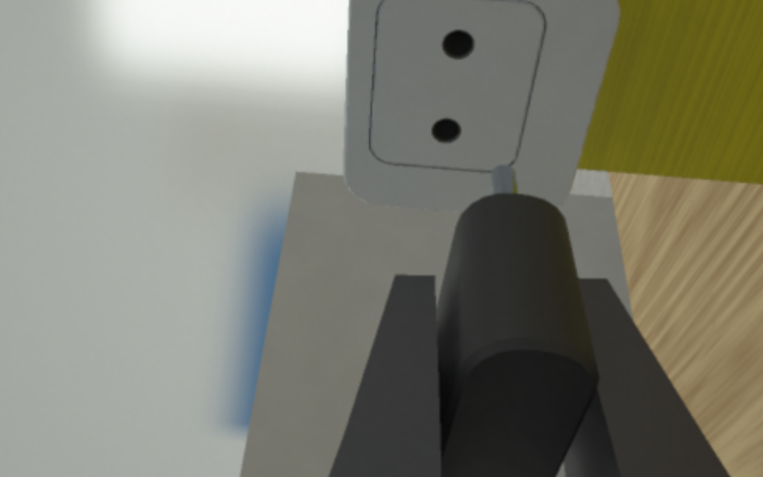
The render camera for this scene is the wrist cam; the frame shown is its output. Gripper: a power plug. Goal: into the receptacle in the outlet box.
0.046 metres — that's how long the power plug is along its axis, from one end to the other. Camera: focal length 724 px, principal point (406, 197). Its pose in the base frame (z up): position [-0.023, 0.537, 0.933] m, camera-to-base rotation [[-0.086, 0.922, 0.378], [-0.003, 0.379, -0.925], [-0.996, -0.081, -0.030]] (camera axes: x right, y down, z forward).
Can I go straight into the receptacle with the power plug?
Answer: No. Swing the power plug's back end 3° away from the camera, pivoting on its tip. Twist it 3° counterclockwise, as seen from its back end. Move the power plug 5.5 mm left and 13.1 mm towards the camera. Then guide it straight in.
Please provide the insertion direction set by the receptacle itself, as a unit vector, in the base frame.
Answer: [-0.29, -0.96, 0.00]
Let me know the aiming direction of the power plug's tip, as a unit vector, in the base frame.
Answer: [-0.25, -0.97, -0.02]
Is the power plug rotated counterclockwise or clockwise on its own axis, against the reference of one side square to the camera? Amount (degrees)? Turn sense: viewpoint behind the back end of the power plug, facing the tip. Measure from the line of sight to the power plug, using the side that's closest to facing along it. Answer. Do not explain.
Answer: 16° clockwise
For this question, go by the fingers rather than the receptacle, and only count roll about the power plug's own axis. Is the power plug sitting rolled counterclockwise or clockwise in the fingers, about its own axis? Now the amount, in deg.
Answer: 8° clockwise
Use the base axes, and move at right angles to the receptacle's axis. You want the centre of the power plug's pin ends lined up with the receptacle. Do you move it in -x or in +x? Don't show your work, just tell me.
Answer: -x
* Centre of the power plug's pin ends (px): (491, 217)
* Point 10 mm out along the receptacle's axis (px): (453, 118)
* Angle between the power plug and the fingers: 5°
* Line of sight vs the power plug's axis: 38°
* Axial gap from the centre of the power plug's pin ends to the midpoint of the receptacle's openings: 22.8 mm
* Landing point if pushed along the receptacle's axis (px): (483, 143)
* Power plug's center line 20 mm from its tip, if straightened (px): (499, 300)
